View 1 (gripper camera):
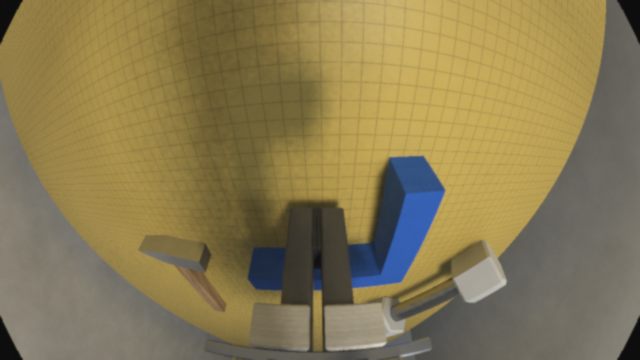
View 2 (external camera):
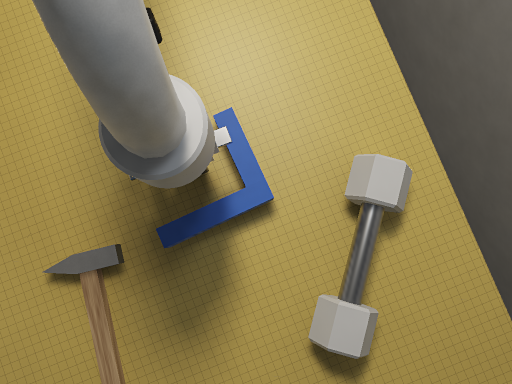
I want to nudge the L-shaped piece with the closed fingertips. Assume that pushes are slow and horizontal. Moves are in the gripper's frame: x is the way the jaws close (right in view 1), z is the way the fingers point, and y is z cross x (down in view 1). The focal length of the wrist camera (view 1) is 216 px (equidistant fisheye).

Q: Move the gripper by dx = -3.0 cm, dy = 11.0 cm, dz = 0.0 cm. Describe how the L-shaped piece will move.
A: It slides, and turns counterclockwise by about 35° (seen from above).

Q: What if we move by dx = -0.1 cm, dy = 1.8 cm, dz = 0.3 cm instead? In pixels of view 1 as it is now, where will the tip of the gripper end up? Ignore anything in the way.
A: [316, 233]

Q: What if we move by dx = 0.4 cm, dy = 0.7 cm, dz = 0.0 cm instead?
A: [323, 227]

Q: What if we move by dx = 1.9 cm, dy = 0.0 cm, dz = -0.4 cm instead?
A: [347, 224]

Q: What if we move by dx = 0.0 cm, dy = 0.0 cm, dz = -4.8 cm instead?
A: [317, 293]
